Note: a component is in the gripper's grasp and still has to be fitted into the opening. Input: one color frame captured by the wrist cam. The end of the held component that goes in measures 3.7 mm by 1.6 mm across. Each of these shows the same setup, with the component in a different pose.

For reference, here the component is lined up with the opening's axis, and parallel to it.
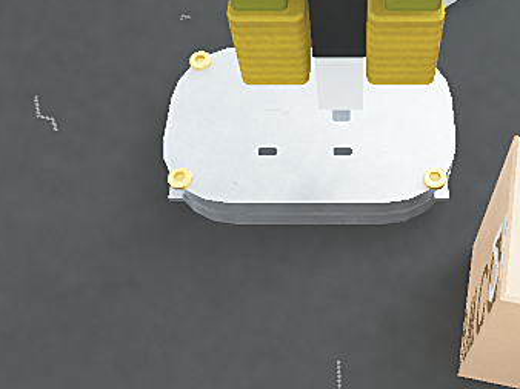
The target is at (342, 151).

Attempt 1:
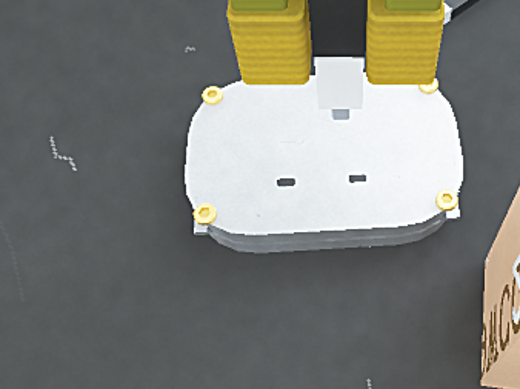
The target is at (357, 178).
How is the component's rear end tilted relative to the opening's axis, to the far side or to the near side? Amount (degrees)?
0°

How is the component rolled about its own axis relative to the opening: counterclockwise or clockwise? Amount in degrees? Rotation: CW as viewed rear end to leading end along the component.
clockwise, 4°

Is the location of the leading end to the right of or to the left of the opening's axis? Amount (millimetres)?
left, 3 mm

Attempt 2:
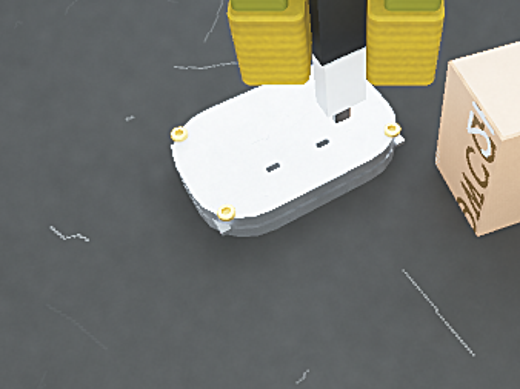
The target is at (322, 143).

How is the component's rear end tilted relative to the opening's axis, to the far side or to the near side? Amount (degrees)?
near side, 5°

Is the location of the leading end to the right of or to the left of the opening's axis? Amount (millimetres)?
right, 5 mm

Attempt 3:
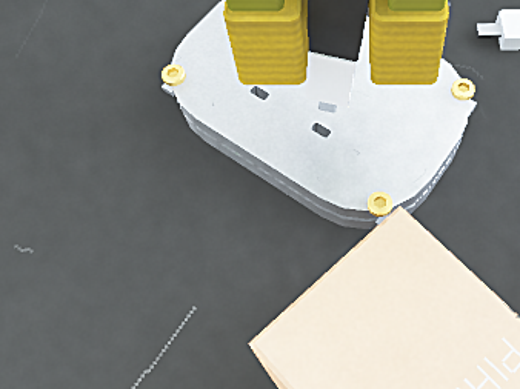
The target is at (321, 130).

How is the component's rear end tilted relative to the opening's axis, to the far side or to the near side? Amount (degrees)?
near side, 1°

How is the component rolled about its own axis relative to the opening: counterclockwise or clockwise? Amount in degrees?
counterclockwise, 23°

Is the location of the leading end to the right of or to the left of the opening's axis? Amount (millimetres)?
right, 2 mm

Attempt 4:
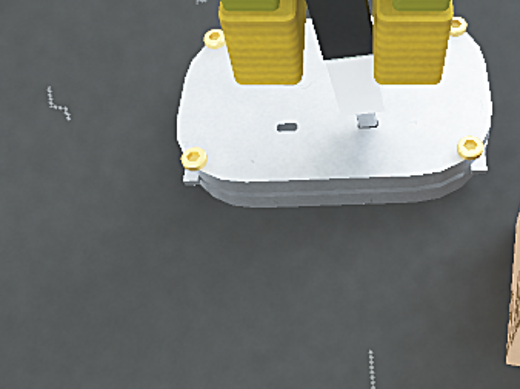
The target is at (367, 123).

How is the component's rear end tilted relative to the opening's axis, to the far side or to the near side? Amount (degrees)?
far side, 3°

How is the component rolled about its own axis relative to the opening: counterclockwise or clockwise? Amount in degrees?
0°

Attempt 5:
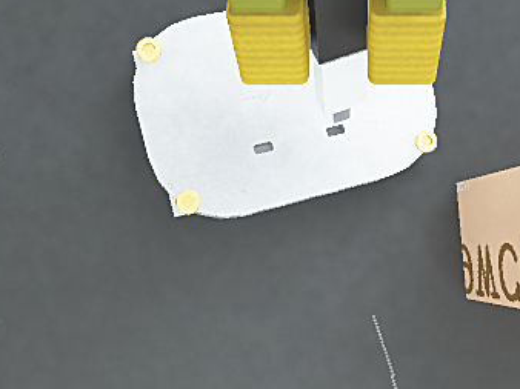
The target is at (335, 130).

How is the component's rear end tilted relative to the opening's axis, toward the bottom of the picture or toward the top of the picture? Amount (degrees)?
up, 25°

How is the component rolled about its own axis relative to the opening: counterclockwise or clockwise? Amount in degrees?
counterclockwise, 5°

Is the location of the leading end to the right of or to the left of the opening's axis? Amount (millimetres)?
left, 1 mm

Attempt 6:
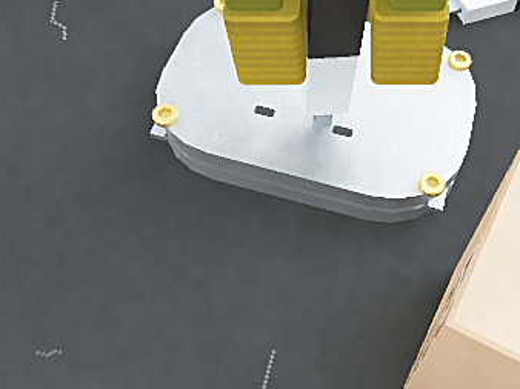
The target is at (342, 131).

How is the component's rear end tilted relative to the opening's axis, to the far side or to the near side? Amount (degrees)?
far side, 4°

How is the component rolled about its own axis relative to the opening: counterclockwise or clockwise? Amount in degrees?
counterclockwise, 27°

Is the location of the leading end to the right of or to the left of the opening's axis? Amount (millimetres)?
left, 4 mm

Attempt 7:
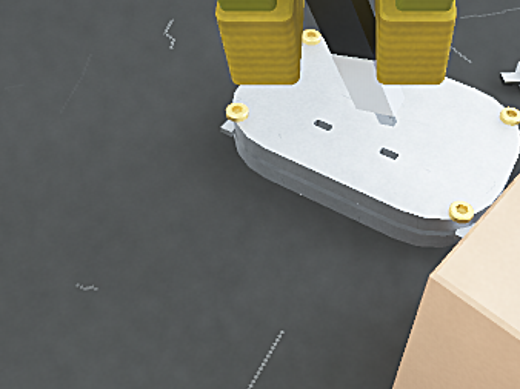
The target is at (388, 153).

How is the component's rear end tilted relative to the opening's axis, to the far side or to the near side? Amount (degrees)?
near side, 9°

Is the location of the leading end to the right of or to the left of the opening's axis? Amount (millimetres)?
left, 1 mm
